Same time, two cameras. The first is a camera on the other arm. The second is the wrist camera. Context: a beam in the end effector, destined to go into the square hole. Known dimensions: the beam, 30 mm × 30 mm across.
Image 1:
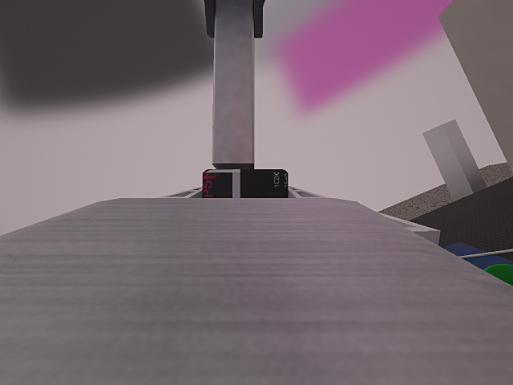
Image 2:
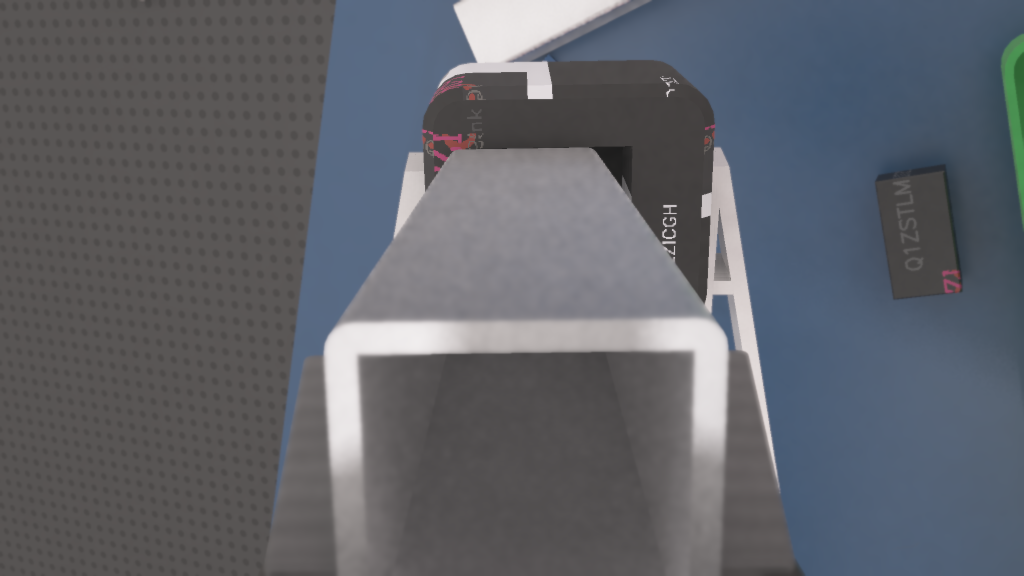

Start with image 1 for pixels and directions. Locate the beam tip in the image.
[234, 167]

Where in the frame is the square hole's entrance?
[242, 171]

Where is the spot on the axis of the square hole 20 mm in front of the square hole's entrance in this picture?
[242, 145]

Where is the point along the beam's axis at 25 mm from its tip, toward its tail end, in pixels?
[234, 135]

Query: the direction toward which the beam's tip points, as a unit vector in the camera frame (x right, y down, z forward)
[0.00, 0.99, -0.10]

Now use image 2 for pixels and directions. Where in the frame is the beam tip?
[524, 222]

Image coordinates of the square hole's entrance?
[554, 222]

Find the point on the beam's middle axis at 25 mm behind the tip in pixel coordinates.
[524, 245]

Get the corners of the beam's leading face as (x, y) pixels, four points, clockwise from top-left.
[448, 149], [598, 147], [597, 293], [452, 295]

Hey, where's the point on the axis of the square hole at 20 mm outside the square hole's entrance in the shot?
[558, 250]

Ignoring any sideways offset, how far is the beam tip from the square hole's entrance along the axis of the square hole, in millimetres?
3.4 mm

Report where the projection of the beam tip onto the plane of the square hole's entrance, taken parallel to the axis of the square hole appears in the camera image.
[524, 218]

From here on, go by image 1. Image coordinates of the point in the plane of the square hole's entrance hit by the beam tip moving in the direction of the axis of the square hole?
[234, 172]

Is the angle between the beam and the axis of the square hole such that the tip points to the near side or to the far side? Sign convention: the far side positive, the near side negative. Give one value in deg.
-6

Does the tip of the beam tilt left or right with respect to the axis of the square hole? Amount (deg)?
0°

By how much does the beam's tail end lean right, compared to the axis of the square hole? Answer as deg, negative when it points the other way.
0

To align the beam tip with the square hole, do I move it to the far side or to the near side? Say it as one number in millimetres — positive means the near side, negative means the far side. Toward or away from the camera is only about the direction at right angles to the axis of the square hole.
1.5

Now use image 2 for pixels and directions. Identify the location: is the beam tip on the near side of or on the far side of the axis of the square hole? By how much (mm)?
1.4 mm to the near side

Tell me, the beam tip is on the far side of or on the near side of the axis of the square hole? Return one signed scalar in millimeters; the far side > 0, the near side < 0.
-1.4
